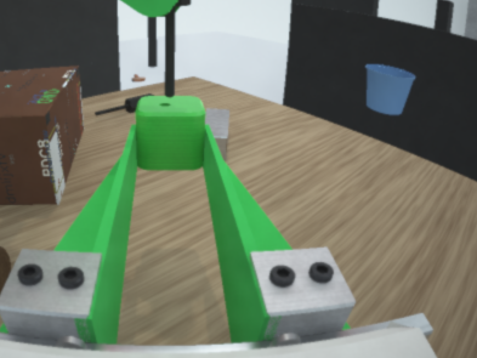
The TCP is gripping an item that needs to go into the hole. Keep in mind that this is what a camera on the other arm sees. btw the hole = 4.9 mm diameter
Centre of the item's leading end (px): x=169, y=96
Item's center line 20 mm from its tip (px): x=169, y=49
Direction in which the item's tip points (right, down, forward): [0.00, 0.90, 0.44]
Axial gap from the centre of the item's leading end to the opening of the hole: 3.7 mm
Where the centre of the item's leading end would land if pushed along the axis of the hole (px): x=169, y=105
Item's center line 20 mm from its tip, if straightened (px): x=169, y=49

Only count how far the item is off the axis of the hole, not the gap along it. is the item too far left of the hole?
no

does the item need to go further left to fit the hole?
yes
